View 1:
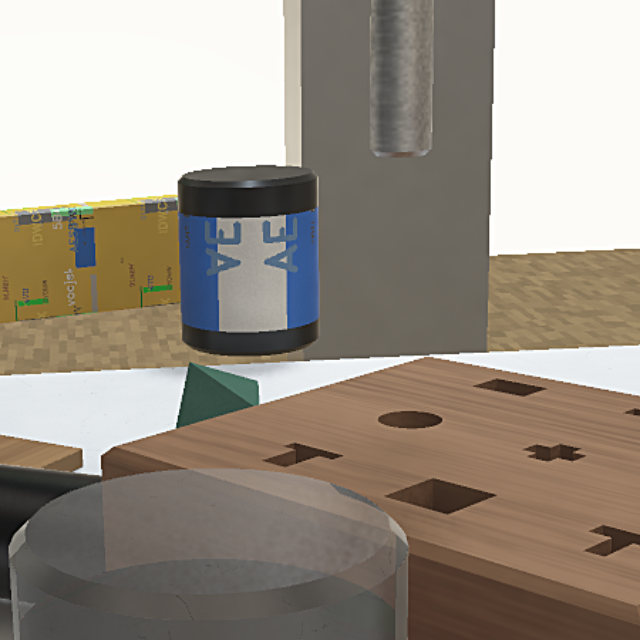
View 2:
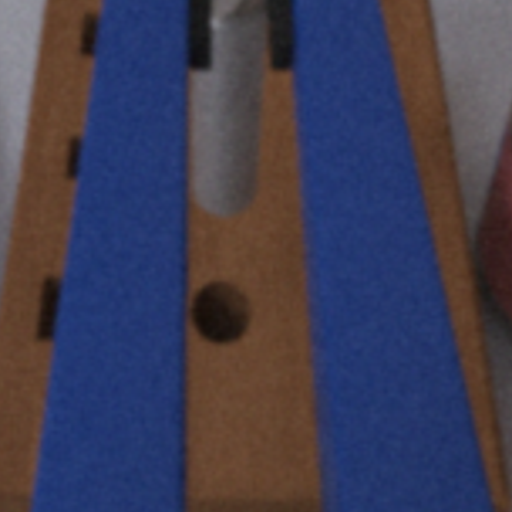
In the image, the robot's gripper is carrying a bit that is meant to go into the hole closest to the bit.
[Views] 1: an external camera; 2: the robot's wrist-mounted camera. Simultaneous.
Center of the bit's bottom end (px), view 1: (400, 154)
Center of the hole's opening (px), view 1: (410, 419)
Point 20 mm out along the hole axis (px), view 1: (411, 300)
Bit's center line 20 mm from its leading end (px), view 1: (402, 24)
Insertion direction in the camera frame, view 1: [0.05, 0.96, 0.26]
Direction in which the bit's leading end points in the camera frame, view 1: [0.05, 0.96, 0.26]
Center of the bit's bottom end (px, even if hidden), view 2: (224, 188)
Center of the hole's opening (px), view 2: (221, 311)
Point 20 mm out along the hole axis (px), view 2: (222, 252)
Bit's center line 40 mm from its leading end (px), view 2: (229, 16)
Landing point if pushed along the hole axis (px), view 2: (220, 326)
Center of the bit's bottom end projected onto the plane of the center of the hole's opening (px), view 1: (398, 416)
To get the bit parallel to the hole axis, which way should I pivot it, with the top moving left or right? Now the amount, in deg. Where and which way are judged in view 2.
0°
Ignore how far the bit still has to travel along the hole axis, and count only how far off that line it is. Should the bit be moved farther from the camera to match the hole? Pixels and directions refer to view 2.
Yes
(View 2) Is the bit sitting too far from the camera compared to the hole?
No
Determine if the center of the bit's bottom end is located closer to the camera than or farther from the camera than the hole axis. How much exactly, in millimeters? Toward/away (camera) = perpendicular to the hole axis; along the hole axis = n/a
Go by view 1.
Farther, 1.6 mm
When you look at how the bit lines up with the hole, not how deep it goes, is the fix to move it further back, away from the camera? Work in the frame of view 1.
No
